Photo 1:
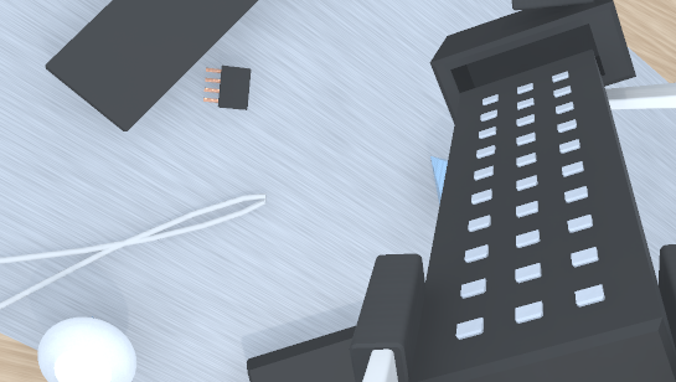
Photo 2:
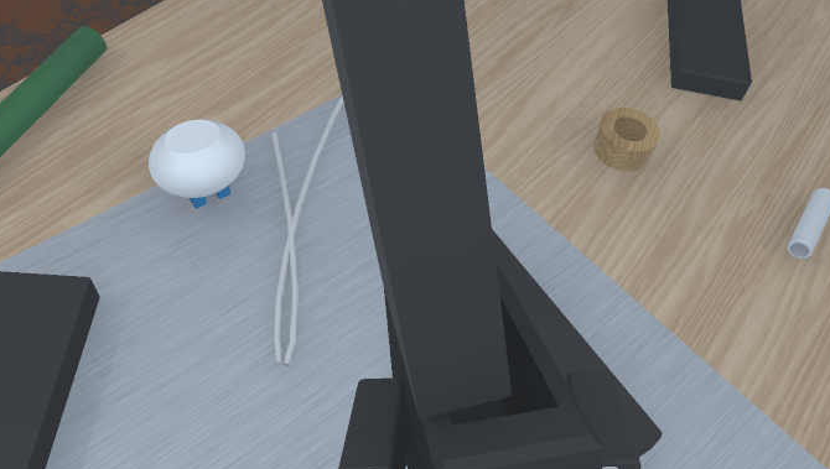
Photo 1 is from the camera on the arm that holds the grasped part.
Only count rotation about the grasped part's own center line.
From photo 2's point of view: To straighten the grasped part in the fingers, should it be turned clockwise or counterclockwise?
Clockwise
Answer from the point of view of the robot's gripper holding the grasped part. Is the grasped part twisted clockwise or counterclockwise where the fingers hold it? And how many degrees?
17° counterclockwise
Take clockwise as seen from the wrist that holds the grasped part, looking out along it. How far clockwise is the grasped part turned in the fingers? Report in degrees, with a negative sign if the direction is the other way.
-17
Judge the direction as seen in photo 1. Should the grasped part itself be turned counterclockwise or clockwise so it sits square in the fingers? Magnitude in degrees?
17° clockwise
